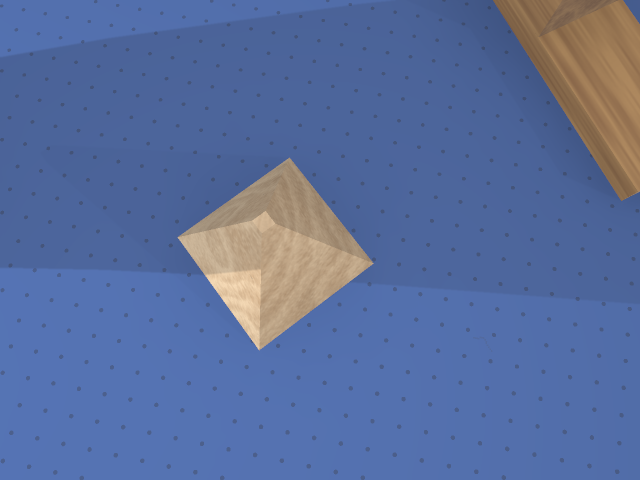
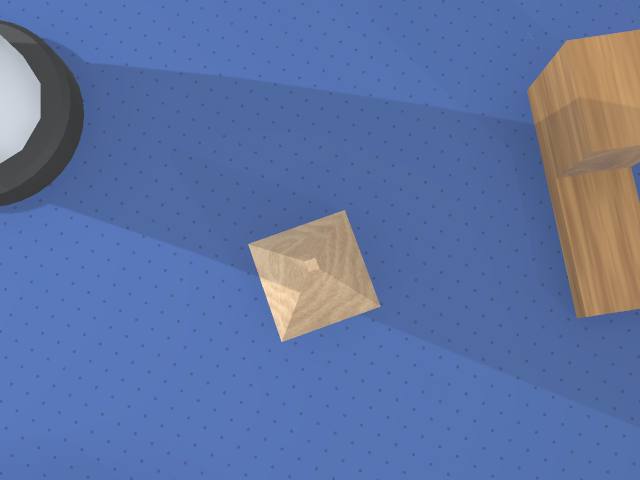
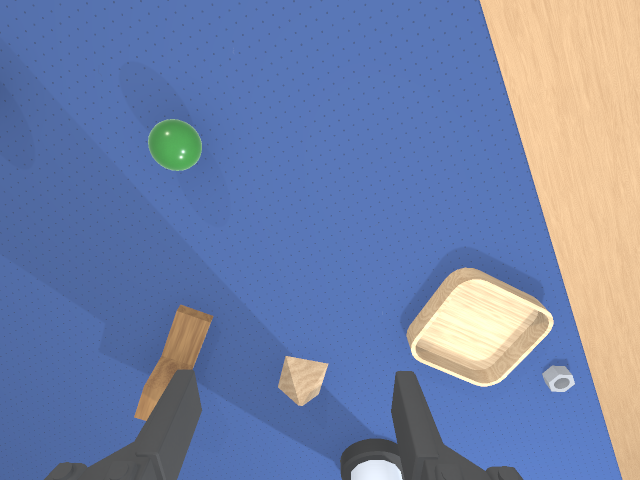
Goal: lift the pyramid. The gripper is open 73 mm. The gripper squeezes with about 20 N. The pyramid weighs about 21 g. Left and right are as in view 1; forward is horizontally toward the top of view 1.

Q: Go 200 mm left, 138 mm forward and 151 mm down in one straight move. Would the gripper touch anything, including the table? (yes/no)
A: no
